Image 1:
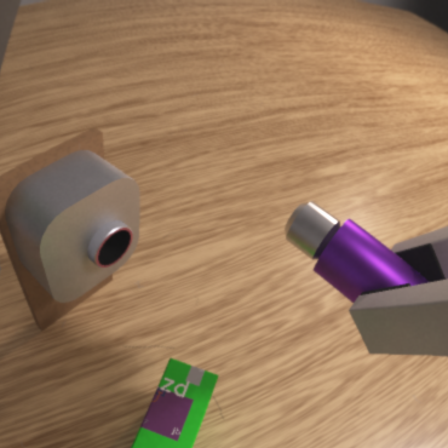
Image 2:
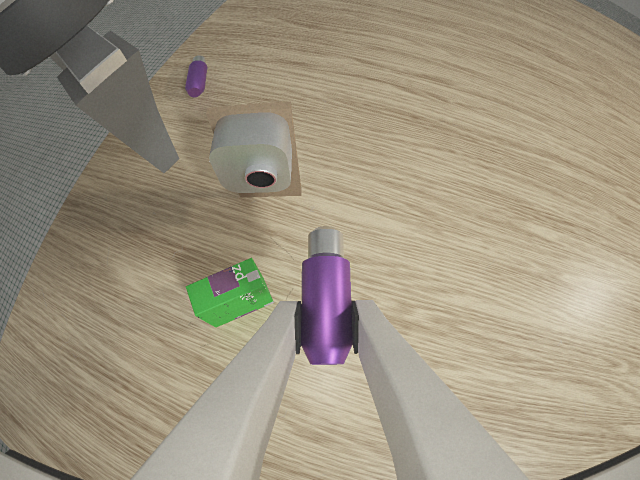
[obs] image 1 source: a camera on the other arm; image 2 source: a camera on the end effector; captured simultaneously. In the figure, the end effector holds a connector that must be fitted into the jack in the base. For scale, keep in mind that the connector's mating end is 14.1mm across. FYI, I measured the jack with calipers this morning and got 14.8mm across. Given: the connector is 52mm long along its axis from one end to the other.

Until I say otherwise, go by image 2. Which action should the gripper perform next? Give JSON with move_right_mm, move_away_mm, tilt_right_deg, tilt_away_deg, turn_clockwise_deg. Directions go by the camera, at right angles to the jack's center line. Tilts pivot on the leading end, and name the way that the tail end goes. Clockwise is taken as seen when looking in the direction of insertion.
{"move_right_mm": -30.6, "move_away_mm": 29.2, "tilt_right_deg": 0, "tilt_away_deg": -1, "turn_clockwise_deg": 0}
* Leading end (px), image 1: (294, 216)
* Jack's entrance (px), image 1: (114, 248)
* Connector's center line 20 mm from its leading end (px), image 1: (348, 257)
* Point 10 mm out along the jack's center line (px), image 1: (134, 264)
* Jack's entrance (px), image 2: (260, 179)
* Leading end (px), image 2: (325, 231)
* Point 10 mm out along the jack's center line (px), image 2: (259, 195)
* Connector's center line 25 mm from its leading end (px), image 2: (326, 291)
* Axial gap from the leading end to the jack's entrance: 42.9 mm
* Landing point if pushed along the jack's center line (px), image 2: (323, 147)
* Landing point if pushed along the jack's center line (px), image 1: (188, 148)
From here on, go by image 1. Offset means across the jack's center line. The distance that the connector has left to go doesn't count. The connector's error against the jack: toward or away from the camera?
Away
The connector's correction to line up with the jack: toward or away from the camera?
Toward
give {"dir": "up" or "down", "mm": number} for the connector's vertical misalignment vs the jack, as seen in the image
{"dir": "up", "mm": 42.3}
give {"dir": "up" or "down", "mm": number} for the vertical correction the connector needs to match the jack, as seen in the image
{"dir": "down", "mm": 42.3}
